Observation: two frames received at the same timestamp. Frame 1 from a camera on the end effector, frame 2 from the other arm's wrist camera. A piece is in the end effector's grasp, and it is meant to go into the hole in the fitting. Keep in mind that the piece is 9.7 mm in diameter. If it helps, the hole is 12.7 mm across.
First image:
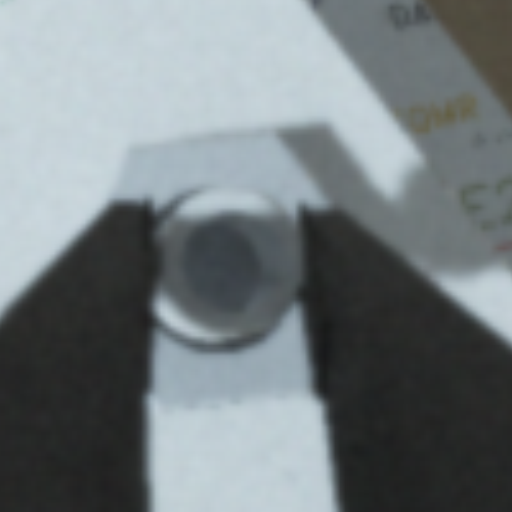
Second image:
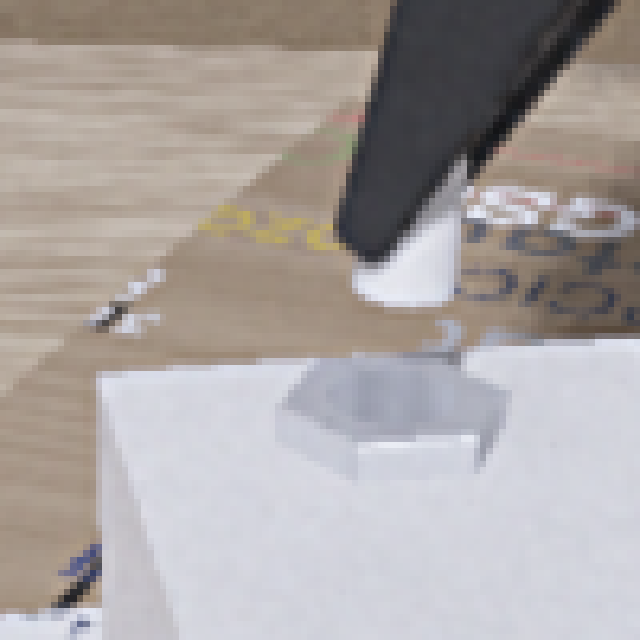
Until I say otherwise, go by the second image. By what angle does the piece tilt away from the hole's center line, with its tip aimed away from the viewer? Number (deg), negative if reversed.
-2
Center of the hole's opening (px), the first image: (217, 269)
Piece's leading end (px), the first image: (213, 270)
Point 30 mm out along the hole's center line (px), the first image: (241, 234)
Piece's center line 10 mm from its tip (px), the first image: (226, 264)
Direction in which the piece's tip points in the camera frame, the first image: [-0.04, 0.09, 0.99]
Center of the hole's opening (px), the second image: (393, 396)
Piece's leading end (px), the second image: (403, 286)
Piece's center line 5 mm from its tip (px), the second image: (408, 236)
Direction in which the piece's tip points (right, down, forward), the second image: [-0.08, 0.89, 0.45]
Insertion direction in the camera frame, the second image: [-0.04, 0.88, 0.47]
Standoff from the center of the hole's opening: 12.0 mm
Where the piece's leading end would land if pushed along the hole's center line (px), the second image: (399, 402)
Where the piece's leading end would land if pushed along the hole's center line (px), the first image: (205, 282)
